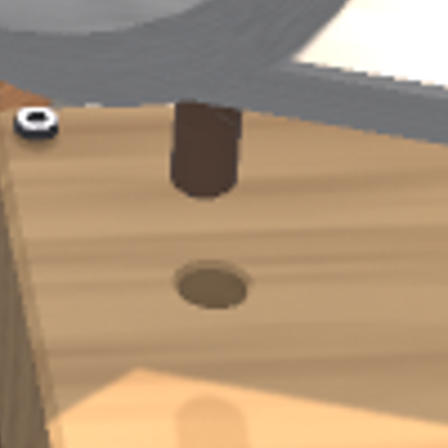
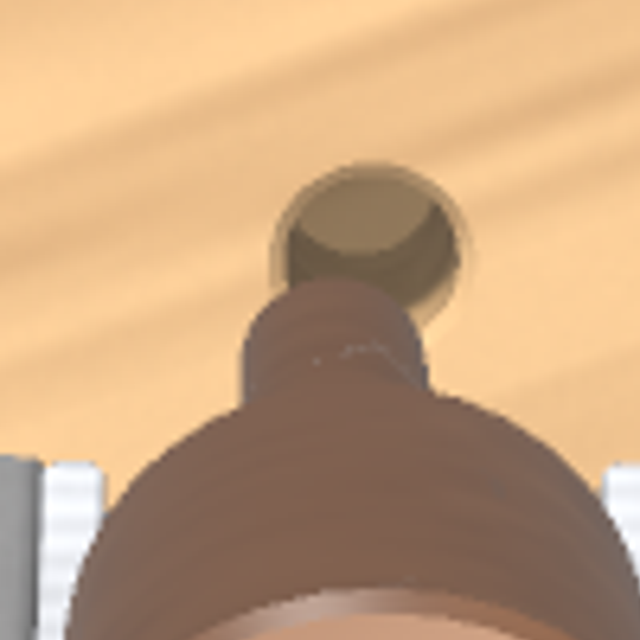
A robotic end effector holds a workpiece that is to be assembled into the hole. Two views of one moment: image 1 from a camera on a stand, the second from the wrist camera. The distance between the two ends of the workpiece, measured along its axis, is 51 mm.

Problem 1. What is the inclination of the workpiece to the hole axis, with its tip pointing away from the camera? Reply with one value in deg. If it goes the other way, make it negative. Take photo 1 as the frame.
2.5

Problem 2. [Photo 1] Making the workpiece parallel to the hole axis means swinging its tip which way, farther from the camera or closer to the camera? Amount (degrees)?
closer, 2.5°

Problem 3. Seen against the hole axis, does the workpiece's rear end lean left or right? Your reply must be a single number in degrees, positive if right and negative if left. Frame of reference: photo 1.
-0.1

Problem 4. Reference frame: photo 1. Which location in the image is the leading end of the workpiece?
(202, 184)

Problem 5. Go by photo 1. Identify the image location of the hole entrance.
(213, 284)

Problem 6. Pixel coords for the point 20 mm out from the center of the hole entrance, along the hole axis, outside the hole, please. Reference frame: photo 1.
(225, 141)

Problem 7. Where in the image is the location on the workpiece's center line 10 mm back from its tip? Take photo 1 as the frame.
(208, 113)

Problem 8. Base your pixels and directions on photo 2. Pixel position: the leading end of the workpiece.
(332, 359)

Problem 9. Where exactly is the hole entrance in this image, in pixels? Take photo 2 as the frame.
(372, 264)

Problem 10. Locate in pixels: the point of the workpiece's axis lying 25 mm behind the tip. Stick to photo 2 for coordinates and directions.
(349, 573)

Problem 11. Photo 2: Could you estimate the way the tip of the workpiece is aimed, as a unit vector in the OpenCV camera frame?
[0.01, -0.16, 0.99]

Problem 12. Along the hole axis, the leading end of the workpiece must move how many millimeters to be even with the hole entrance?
14 mm

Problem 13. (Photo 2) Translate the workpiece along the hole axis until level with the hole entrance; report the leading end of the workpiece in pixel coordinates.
(326, 281)

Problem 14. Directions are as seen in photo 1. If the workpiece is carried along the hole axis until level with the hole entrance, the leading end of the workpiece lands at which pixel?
(194, 285)
